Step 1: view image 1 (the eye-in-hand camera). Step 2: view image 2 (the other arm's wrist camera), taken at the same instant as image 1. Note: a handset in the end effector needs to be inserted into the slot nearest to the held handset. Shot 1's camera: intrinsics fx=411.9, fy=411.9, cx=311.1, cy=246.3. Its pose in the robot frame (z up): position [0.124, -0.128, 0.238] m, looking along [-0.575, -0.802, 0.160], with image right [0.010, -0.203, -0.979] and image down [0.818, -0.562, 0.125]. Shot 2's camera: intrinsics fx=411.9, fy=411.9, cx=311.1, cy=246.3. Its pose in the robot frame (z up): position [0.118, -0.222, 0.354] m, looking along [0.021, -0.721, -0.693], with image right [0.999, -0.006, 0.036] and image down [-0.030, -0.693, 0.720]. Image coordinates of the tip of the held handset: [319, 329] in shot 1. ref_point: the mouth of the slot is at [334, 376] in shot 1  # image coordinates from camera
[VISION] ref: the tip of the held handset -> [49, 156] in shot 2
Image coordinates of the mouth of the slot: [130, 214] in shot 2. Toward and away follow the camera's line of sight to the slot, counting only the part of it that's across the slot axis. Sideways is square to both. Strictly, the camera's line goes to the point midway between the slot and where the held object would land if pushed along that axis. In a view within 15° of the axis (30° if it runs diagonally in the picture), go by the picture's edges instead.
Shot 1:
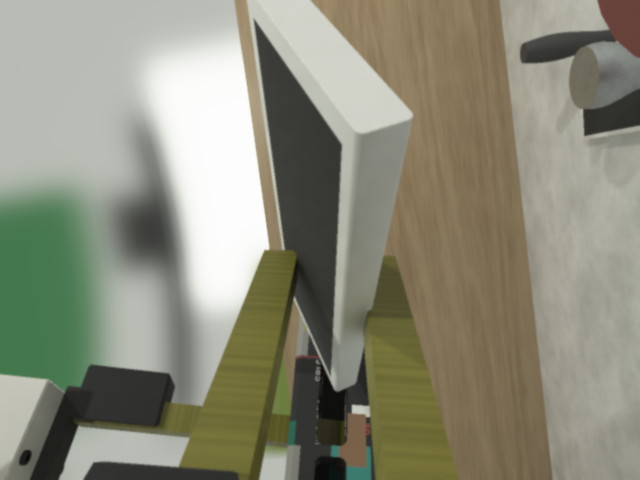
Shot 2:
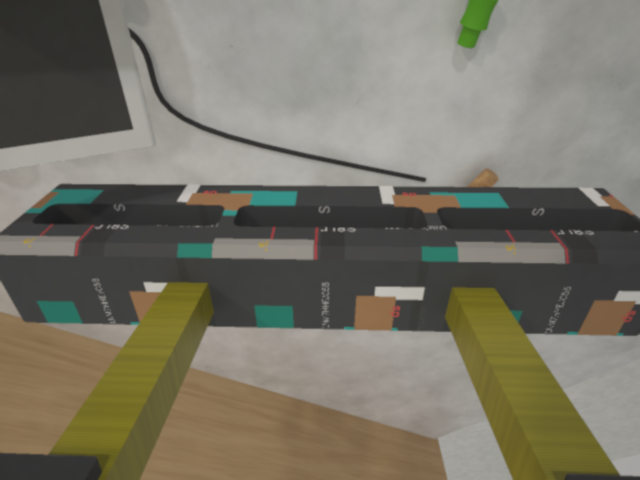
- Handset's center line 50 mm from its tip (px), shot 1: [318, 261]
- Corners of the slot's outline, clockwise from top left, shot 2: [27, 224], [51, 203], [226, 204], [217, 226]
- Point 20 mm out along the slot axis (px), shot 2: [110, 147]
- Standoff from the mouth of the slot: 20.3 mm
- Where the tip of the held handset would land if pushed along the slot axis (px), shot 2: [76, 226]
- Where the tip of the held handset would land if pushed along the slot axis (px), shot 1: [318, 348]

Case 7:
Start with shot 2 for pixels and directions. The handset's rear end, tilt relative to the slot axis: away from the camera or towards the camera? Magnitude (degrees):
Towards, 1°

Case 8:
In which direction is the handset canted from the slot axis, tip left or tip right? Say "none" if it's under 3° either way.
none

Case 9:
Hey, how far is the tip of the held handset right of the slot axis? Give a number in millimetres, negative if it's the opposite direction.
-13.9

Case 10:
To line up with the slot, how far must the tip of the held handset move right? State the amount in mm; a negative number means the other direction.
+13.9

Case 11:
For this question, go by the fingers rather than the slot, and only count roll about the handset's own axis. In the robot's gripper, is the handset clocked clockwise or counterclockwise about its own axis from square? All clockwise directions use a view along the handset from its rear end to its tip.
Counterclockwise

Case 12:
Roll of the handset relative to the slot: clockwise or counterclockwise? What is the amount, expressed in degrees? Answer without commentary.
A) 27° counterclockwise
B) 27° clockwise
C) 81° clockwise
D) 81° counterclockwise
A

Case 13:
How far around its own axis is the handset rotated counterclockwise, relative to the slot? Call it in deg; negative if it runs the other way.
+27

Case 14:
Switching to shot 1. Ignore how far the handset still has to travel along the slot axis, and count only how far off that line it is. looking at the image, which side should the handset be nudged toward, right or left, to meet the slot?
right
